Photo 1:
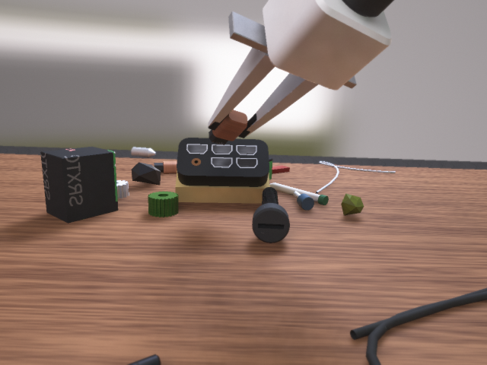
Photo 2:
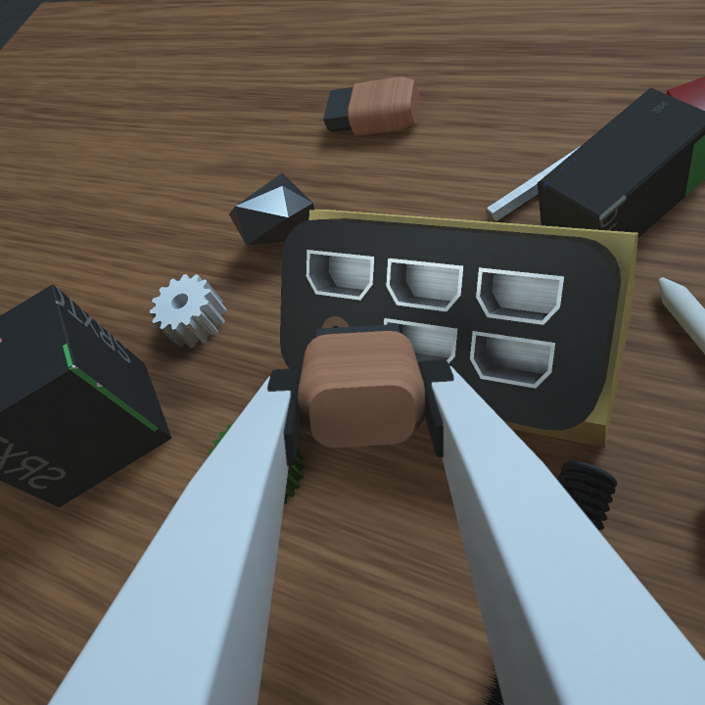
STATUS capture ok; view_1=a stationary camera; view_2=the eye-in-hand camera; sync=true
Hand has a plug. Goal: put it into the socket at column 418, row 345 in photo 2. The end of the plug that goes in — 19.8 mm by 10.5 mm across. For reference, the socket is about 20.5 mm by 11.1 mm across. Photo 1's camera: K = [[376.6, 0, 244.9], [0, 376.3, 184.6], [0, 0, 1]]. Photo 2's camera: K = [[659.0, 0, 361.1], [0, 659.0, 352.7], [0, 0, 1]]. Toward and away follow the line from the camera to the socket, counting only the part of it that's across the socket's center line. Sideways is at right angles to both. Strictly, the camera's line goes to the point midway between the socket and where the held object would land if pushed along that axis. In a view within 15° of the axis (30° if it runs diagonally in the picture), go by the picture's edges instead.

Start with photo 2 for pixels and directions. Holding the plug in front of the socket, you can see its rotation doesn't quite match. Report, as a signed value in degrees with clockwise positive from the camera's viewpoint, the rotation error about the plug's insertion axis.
-5 degrees
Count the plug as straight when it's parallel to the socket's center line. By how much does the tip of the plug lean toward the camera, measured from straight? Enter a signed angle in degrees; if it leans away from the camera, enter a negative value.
-21°
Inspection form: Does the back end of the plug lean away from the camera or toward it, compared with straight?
The back end leans 21° toward the camera.
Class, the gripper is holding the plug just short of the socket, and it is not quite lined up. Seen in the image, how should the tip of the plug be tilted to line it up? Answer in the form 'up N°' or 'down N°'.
down 18°
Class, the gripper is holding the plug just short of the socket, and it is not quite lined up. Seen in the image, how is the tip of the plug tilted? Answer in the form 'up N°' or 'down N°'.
up 18°
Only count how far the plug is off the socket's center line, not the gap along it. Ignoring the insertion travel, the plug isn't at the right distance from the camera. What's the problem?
It's too far from the camera.
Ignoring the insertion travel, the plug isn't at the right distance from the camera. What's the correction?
Bring it closer to the camera.
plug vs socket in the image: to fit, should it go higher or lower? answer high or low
low
